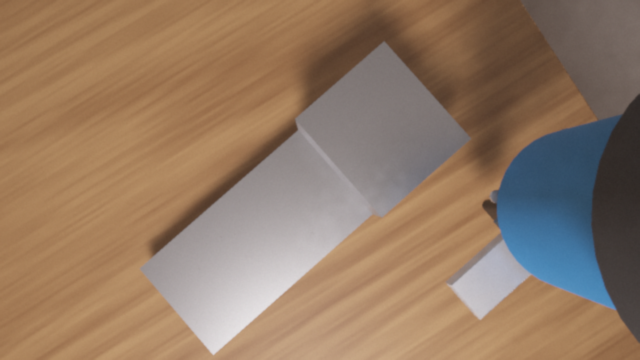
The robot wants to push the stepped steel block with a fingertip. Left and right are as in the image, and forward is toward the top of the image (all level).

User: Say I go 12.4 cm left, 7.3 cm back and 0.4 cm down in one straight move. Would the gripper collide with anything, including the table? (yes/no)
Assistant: no
